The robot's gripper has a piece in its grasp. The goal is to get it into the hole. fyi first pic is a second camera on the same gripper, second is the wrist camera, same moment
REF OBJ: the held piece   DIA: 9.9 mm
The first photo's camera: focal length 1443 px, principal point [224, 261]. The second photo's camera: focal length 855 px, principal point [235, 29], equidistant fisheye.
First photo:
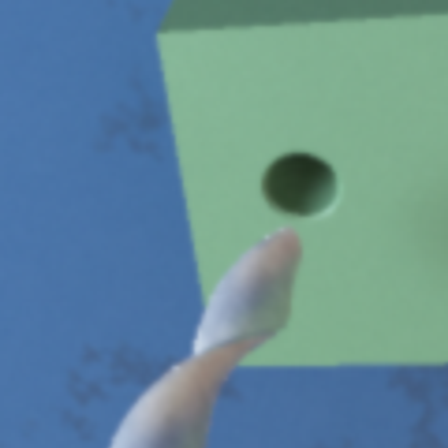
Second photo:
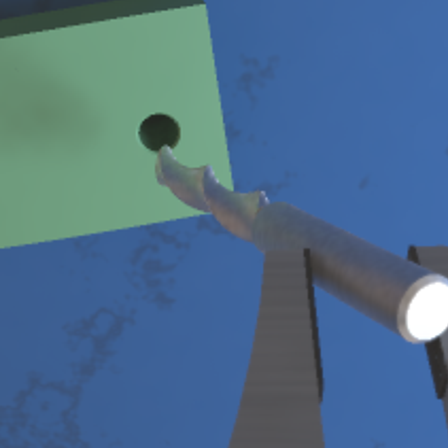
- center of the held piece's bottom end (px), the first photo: [285, 254]
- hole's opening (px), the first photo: [301, 187]
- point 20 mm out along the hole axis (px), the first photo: [285, 264]
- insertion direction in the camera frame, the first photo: [0.15, -0.55, 0.82]
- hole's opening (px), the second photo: [158, 133]
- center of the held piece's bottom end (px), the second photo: [164, 165]
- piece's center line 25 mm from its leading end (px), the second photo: [205, 189]
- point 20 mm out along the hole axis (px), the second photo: [164, 160]
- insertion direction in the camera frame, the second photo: [-0.15, -0.20, 0.97]
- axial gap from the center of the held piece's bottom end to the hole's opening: 20 mm
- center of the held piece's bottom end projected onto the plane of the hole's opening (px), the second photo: [158, 138]
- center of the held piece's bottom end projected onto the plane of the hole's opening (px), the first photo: [302, 178]

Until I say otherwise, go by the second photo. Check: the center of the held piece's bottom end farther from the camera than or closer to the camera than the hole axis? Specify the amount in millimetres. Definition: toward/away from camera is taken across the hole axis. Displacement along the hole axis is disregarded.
1 mm farther

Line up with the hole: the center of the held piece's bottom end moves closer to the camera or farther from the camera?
closer

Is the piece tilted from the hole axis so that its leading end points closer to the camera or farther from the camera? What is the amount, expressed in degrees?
4.7° farther

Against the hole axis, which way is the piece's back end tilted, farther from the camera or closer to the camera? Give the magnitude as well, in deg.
4.7° closer

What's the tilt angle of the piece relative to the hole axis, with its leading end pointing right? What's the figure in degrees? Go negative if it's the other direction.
-17.3

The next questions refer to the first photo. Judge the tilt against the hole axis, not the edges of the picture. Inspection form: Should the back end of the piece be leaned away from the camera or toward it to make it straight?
The back end should be leaned 10.1° toward the camera.

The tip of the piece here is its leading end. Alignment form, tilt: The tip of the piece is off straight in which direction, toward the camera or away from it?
The tip is off straight by 10.1° toward the camera.

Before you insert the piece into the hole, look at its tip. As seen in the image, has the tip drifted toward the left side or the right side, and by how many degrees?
The right side, 14.9 degrees
